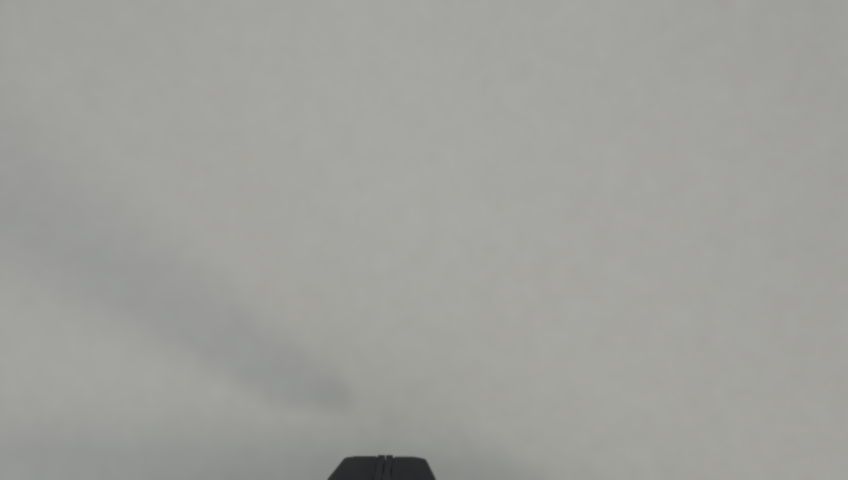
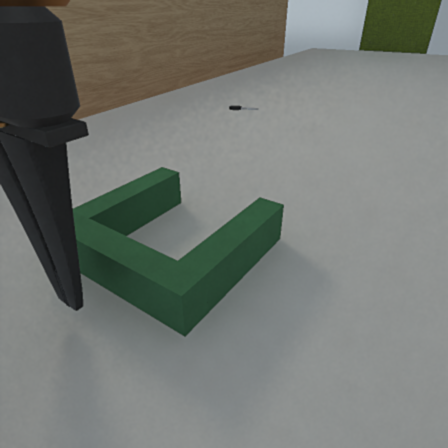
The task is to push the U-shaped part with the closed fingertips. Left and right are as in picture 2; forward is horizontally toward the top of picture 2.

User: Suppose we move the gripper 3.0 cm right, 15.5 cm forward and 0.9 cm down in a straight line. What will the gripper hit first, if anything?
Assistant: The U-shaped part
